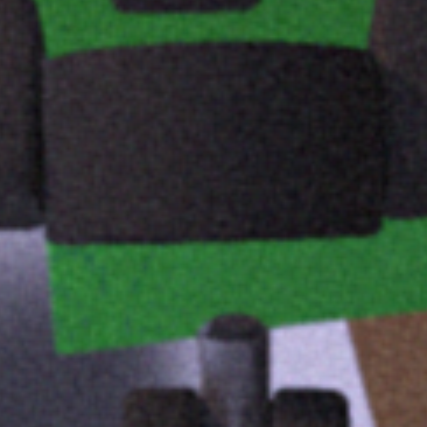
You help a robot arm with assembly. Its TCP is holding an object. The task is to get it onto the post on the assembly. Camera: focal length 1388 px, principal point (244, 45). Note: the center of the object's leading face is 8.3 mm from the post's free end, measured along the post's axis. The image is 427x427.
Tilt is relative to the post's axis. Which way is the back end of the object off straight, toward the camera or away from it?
Away from the camera, by 12.3°.
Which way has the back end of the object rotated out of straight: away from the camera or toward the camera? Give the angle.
Away from the camera, 12.3°
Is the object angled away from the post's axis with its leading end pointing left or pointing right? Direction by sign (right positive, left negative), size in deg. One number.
+0.3
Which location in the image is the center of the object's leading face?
(214, 240)
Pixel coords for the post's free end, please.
(234, 320)
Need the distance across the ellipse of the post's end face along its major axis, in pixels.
51 px
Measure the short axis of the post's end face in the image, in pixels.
15 px
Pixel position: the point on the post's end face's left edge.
(208, 321)
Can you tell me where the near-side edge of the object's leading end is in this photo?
(212, 243)
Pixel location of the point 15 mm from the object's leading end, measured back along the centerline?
(210, 86)
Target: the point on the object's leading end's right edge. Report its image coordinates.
(382, 235)
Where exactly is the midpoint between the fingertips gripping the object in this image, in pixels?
(214, 207)
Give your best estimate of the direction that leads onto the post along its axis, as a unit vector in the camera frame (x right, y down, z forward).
[0.02, 1.00, 0.09]
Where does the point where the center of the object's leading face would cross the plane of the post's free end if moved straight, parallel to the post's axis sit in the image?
(216, 324)
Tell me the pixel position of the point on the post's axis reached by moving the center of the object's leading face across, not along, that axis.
(232, 237)
